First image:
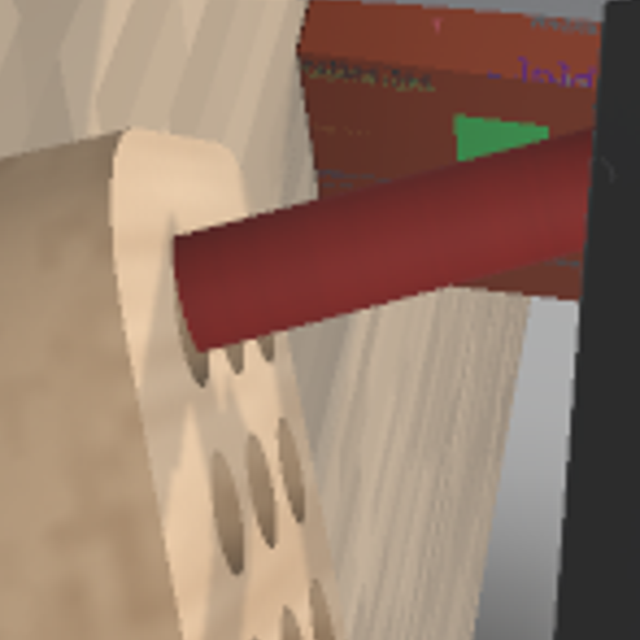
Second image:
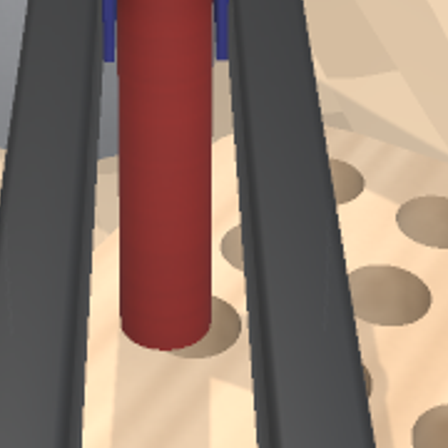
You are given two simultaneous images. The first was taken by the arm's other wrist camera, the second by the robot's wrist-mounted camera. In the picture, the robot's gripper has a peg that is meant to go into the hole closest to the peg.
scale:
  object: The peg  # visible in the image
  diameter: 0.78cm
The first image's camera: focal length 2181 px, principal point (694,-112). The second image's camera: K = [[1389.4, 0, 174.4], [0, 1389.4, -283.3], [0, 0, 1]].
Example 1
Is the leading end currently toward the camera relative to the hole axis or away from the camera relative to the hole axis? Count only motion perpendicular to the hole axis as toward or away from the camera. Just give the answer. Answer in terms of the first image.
toward
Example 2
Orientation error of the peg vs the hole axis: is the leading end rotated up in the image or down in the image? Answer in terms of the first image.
down
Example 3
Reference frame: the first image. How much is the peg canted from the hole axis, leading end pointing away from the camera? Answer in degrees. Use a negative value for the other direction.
-4
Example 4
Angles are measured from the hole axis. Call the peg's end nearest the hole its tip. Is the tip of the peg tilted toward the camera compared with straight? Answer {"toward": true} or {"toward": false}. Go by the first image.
{"toward": true}
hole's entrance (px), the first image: (191,326)
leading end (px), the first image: (187,294)
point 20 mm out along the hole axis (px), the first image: (487,257)
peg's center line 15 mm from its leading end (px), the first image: (411,235)
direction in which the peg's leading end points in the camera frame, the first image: [-0.96, 0.24, -0.11]
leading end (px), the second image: (165,320)
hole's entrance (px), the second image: (194,324)
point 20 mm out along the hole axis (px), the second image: (193,119)
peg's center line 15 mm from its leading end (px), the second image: (165,161)
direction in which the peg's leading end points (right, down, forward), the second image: [0.00, 0.98, 0.21]
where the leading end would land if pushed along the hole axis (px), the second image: (165,324)
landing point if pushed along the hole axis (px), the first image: (181,295)
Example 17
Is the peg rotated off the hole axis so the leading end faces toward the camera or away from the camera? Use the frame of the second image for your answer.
toward
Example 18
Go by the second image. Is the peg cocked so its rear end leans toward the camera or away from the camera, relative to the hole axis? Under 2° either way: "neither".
away
